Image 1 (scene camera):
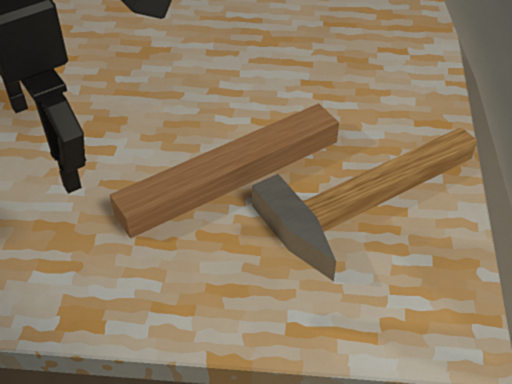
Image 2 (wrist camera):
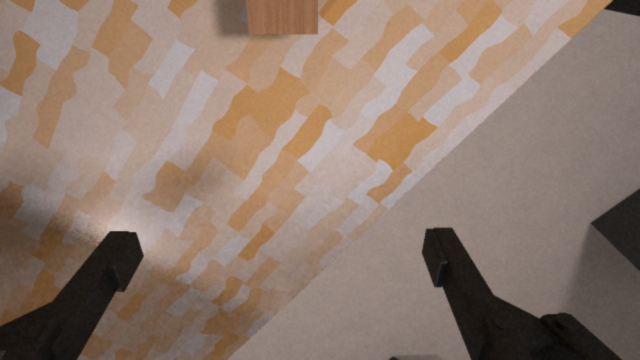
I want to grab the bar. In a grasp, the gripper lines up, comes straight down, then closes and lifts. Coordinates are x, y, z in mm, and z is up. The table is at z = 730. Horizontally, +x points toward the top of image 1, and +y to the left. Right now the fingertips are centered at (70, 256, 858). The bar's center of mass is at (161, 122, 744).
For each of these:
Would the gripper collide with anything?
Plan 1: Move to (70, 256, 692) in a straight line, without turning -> Yes.
